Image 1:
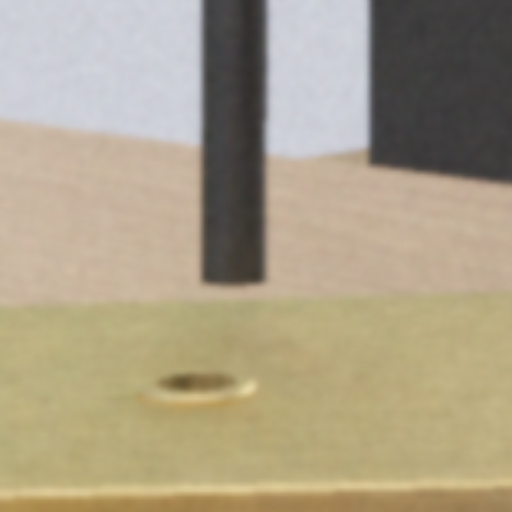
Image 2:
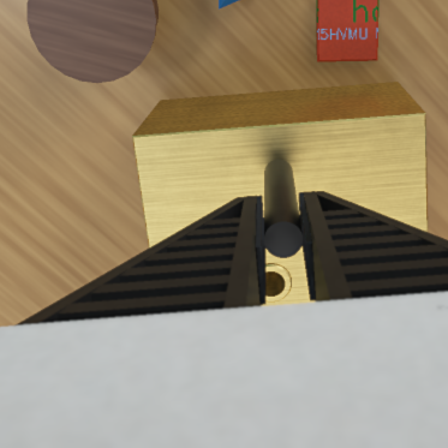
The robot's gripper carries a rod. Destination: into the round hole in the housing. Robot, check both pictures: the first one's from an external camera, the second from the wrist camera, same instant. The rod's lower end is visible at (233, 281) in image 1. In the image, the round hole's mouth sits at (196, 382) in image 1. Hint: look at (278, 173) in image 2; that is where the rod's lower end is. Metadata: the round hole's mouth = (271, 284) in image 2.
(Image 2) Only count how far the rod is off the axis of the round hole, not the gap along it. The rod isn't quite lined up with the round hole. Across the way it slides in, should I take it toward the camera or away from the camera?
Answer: away
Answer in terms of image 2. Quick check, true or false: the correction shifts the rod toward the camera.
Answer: False
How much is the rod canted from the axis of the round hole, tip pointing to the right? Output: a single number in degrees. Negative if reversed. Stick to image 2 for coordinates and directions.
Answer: -1.1
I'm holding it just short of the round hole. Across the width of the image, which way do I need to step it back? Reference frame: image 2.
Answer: To the left.
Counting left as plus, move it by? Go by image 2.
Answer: 1 mm
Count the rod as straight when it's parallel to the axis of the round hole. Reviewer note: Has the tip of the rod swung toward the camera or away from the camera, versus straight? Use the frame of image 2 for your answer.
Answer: The tip has swung 2.9° away from the camera.
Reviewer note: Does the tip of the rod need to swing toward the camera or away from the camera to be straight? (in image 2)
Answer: The tip needs to swing 2.9° toward the camera.
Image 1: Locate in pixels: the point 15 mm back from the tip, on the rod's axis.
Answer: (233, 135)
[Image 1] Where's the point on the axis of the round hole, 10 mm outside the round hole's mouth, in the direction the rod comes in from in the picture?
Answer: (193, 273)
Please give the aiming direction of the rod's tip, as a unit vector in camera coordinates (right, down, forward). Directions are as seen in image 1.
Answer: [0.02, 0.99, 0.16]
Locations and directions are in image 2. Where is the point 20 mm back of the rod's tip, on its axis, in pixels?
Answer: (280, 197)
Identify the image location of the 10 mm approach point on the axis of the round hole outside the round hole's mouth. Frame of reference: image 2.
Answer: (270, 303)
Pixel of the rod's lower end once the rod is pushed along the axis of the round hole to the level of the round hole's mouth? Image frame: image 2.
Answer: (278, 169)
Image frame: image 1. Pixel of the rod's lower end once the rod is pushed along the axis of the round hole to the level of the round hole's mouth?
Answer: (234, 309)
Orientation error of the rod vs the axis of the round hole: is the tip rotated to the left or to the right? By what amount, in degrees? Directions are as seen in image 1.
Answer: Left, 1.3 deg
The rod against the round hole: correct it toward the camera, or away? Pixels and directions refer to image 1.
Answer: toward the camera
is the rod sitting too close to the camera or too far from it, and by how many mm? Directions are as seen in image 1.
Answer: too far from the camera, 31 mm
